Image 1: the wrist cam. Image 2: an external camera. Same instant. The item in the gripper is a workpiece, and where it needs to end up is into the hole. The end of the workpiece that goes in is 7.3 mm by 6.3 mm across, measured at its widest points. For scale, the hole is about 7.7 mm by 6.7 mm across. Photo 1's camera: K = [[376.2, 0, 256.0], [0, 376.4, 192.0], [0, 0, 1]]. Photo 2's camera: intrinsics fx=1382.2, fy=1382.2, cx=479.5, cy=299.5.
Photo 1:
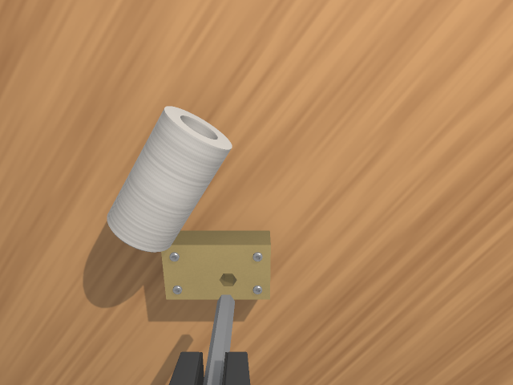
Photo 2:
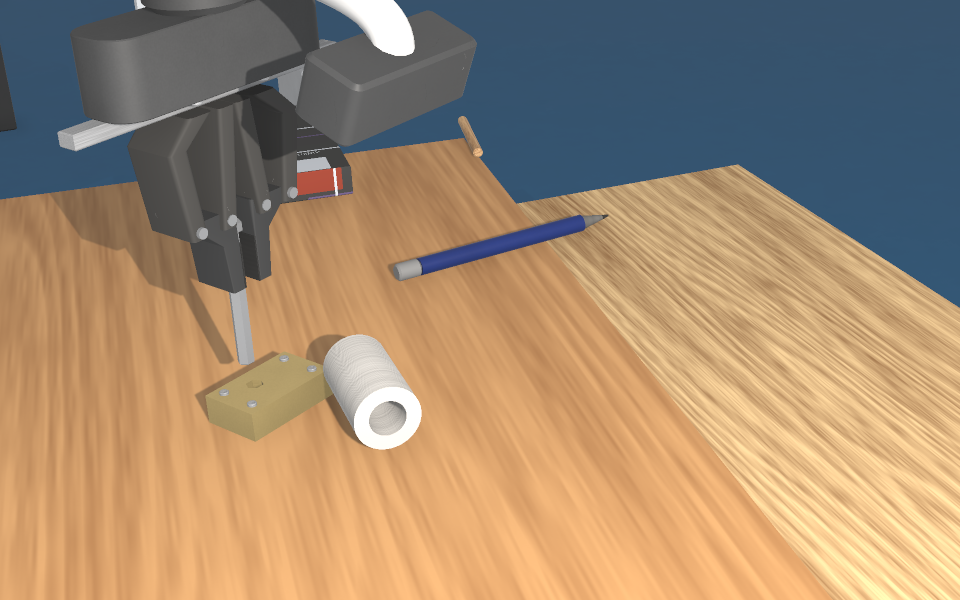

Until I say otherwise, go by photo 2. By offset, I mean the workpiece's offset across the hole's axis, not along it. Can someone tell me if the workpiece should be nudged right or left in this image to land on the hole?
It should be nudged right.

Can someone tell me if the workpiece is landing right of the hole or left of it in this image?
It's landing left of it.

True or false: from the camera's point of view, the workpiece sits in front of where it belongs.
False

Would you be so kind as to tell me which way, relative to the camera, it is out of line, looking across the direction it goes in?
Away from the camera

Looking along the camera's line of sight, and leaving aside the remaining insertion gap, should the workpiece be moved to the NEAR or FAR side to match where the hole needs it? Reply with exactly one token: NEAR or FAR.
NEAR
